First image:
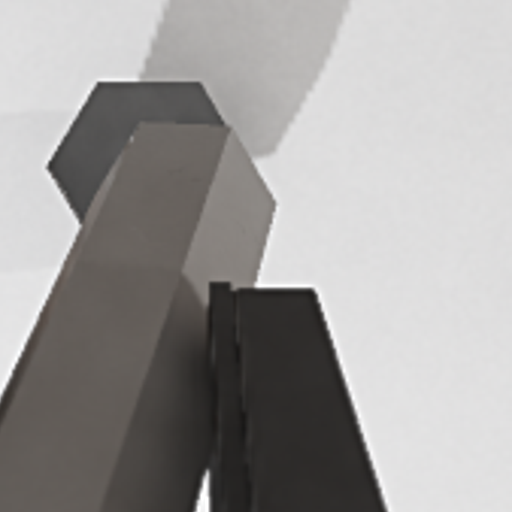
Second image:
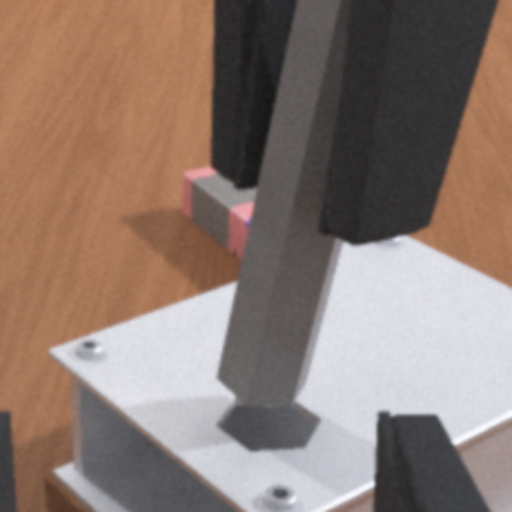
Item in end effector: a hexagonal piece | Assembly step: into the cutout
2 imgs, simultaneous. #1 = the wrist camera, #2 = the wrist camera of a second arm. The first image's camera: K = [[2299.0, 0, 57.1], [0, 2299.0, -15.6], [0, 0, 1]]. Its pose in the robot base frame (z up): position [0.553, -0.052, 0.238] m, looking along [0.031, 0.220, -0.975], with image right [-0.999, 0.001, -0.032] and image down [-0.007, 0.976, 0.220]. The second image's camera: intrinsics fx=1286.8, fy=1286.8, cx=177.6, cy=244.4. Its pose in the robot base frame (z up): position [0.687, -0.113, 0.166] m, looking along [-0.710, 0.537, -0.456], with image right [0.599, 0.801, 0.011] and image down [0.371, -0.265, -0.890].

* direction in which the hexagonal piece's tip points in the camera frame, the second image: [-0.15, 0.84, 0.53]
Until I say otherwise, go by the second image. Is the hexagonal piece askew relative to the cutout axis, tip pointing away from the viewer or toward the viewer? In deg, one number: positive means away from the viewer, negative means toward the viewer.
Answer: +4
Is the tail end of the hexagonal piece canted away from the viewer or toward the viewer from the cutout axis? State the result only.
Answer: toward
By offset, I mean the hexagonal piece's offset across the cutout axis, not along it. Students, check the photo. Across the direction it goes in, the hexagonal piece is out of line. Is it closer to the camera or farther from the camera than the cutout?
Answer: Farther
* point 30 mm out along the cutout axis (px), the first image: (150, 282)
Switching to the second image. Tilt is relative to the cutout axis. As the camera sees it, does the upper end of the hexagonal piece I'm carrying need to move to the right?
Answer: No
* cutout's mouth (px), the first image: (148, 168)
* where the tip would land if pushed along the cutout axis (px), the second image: (259, 411)
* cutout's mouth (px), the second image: (268, 422)
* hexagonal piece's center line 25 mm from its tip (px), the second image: (290, 261)
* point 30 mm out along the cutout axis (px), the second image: (276, 268)
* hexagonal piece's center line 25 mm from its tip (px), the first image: (143, 314)
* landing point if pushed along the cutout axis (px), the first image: (185, 175)
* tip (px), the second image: (261, 382)
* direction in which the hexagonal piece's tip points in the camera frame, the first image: [0.19, -0.28, 0.94]
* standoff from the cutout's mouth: 6.2 mm
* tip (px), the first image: (186, 197)
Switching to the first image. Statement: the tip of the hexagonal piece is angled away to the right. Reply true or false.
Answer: true
